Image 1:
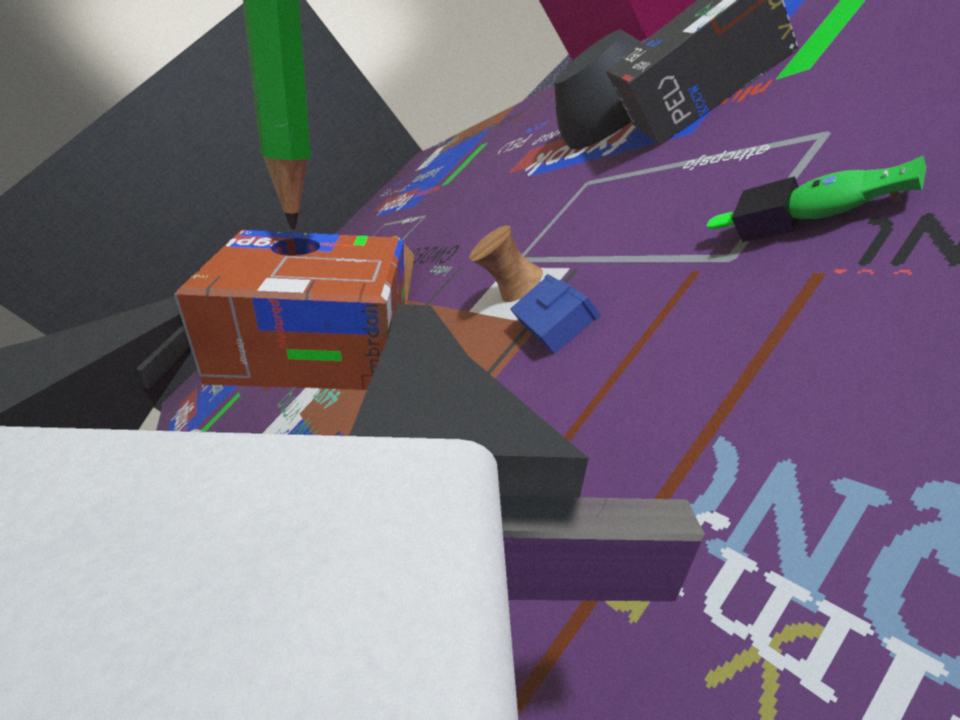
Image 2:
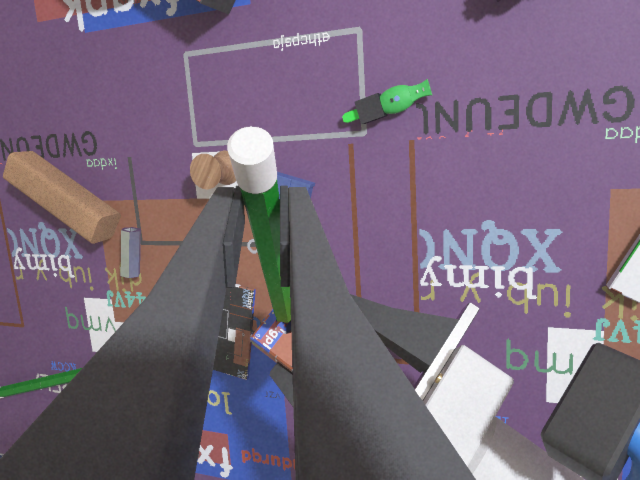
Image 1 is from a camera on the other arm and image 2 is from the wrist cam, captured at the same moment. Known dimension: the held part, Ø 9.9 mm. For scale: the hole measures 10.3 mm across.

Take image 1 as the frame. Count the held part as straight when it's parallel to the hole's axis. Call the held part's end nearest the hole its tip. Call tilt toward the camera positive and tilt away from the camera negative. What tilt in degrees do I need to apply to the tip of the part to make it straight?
-5°
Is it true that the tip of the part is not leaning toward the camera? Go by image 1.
No
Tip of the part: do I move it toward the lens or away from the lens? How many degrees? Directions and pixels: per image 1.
Away from the lens, 5°
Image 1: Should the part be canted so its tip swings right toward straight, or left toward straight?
Right
